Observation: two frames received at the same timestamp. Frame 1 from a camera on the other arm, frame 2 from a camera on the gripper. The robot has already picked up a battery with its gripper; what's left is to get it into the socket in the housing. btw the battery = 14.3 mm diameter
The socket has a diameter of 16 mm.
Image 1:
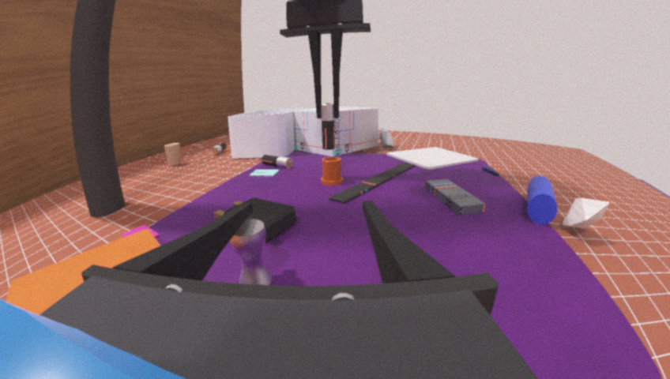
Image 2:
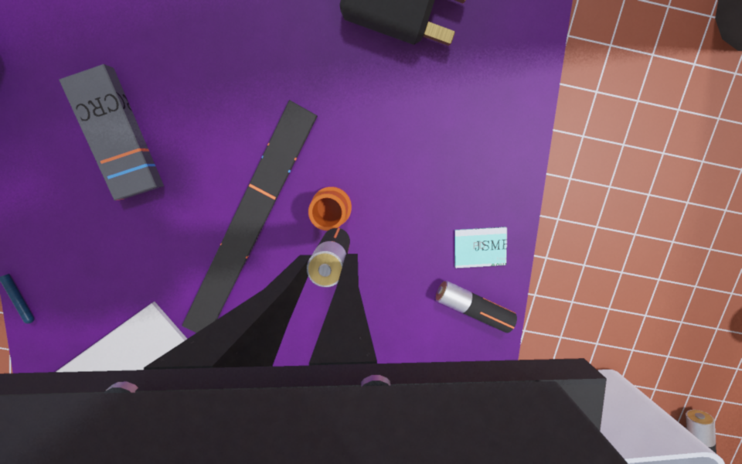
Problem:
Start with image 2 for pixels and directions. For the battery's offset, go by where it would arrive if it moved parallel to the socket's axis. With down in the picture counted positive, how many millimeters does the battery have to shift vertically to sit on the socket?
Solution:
-14 mm
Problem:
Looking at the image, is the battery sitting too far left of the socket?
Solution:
No
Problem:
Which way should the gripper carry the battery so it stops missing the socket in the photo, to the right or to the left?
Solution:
It should carry it to the left.
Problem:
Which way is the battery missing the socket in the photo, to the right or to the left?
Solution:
It's missing it to the right.
